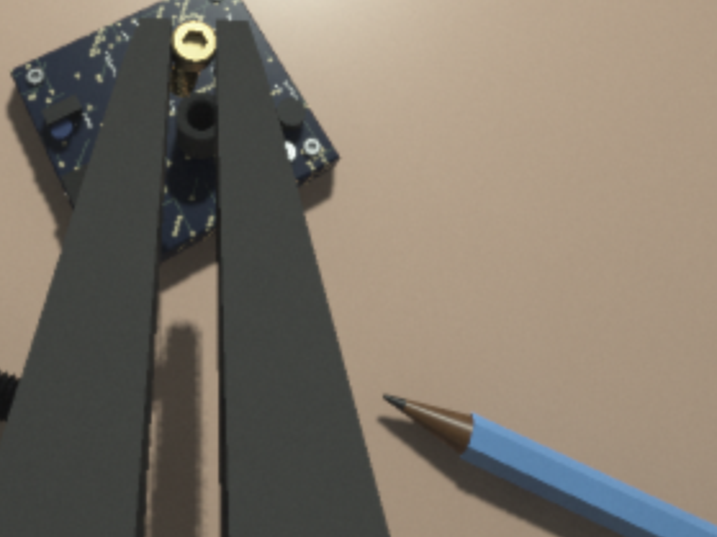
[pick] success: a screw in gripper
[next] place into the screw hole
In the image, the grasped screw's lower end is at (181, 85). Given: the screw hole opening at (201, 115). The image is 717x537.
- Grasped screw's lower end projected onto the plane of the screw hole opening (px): (181, 115)
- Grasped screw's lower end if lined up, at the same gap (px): (203, 85)
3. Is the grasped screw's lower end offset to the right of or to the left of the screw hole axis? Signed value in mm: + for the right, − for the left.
-4.7
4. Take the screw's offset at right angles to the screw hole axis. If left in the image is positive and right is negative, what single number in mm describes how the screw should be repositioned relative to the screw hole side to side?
-4.7 mm
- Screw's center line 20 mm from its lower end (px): (192, 48)
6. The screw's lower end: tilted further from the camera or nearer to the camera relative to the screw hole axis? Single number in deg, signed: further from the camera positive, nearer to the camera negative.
0
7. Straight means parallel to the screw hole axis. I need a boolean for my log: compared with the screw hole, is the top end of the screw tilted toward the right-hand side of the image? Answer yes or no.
yes
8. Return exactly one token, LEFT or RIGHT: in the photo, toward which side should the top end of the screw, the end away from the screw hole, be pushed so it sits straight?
LEFT
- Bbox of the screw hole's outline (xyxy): [186, 101, 216, 129]
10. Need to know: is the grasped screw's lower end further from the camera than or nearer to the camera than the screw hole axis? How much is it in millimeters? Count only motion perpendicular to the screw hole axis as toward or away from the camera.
Nearer, 0.1 mm
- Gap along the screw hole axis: 19.5 mm
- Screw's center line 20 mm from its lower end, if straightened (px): (181, 47)
